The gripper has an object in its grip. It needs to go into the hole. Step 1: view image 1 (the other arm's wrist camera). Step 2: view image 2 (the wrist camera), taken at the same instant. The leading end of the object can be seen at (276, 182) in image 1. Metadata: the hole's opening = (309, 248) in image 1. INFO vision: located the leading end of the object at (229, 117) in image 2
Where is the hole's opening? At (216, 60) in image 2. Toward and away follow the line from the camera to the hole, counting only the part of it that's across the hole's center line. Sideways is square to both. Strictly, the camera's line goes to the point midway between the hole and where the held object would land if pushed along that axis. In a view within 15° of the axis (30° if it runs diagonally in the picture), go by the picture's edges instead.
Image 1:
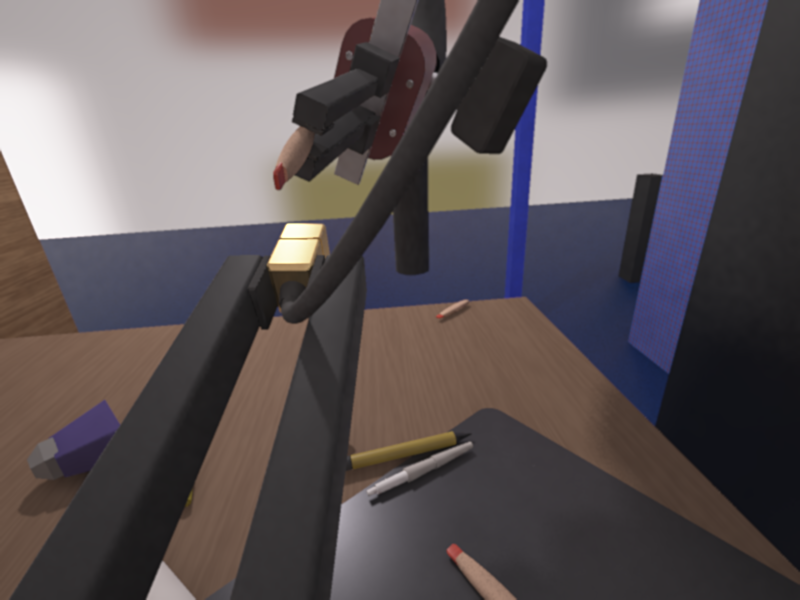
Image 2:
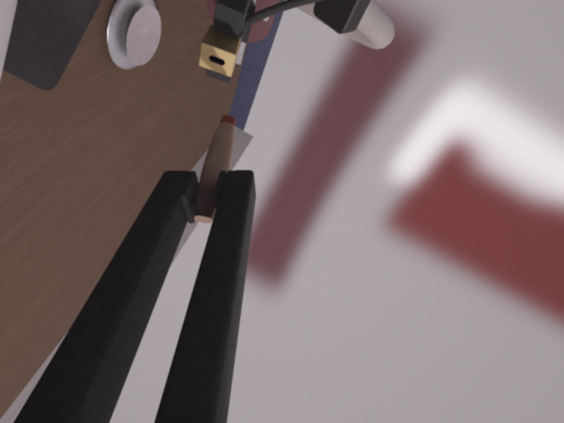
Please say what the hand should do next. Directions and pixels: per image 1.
Twist the object 3° clockwise, as seen from its rear end. Move the object 19.5 mm right and 3.3 mm farther from the camera. Then push it straight in.

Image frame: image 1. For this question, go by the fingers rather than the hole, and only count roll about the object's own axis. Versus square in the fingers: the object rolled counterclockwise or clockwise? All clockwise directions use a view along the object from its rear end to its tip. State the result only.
clockwise
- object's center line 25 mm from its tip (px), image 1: (291, 158)
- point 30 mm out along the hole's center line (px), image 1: (323, 208)
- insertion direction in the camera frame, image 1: [-0.02, 0.63, -0.77]
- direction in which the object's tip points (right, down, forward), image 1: [-0.02, 0.63, -0.77]
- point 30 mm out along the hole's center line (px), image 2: (205, 90)
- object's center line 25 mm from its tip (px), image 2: (221, 148)
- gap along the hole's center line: 24.1 mm
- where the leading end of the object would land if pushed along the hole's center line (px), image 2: (235, 92)
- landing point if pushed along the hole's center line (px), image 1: (257, 212)

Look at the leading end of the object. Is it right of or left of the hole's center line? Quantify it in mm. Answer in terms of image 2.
14.4 mm right
